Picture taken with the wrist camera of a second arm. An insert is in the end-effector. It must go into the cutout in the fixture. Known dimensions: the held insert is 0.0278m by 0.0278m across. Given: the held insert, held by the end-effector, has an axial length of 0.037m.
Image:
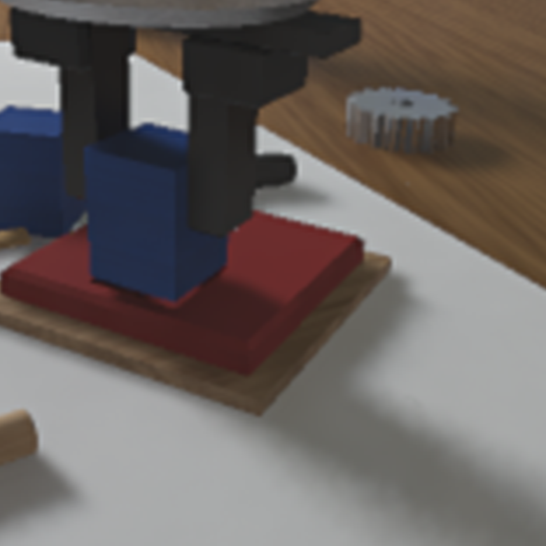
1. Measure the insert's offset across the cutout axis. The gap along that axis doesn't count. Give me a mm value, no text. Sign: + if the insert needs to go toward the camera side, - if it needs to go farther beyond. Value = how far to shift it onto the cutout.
-4.0
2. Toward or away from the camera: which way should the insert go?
Away from the camera
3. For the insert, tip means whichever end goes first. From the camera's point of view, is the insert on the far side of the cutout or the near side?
The near side
